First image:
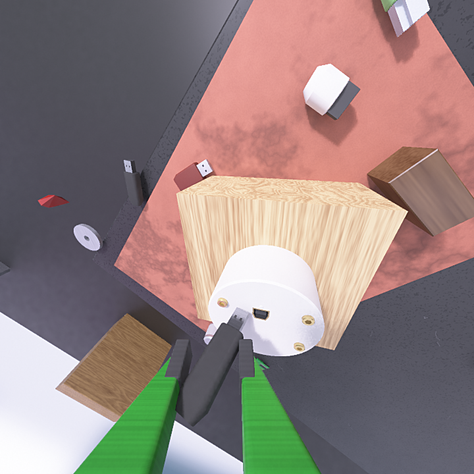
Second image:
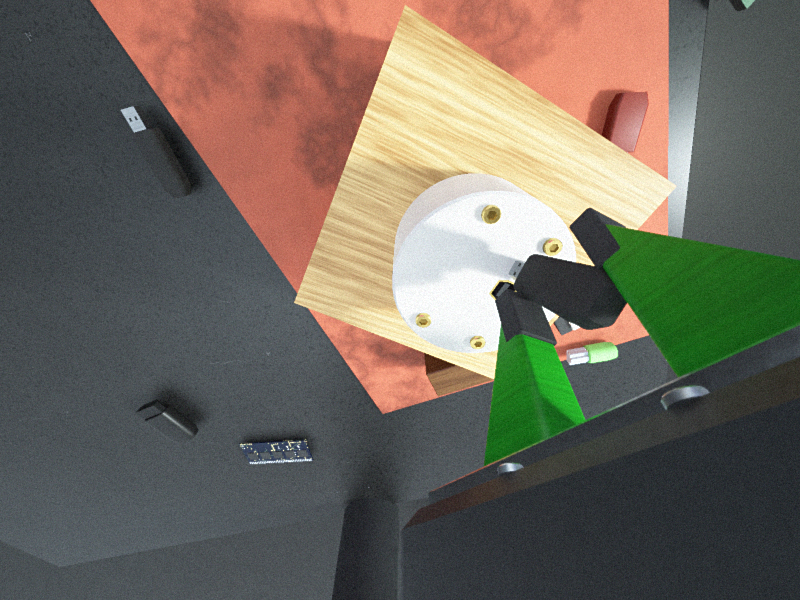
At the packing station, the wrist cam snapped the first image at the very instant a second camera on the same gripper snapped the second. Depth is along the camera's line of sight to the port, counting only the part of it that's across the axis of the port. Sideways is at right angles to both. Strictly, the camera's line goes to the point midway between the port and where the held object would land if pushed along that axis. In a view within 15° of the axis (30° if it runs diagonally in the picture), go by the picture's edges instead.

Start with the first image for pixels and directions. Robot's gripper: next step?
Tilt the held connector's back end 16 degrees to the right and 9 degrees nearer to the camera, pivoting on its tip. Move the held connector 10.4 mm to the right and 1.1 mm nearer to the camera. Then push it straight in.
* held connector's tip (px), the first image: (243, 312)
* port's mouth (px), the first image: (260, 314)
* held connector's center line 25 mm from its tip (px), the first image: (219, 354)
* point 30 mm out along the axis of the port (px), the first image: (252, 372)
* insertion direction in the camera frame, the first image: [0.24, -0.48, 0.84]
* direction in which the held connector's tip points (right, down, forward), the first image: [0.50, -0.54, 0.68]
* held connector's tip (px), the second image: (520, 271)
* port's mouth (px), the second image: (503, 291)
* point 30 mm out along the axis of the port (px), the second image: (530, 339)
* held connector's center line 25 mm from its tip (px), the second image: (551, 283)
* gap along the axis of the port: 1.3 mm
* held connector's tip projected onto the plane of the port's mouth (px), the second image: (518, 269)
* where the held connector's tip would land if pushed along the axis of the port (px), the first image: (243, 311)
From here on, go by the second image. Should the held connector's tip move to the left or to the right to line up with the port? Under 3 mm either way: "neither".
left
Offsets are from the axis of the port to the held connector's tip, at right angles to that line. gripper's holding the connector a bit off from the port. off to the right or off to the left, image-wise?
to the right
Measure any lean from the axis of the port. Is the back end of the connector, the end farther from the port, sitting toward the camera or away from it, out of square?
Toward the camera
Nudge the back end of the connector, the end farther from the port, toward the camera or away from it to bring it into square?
Away from it
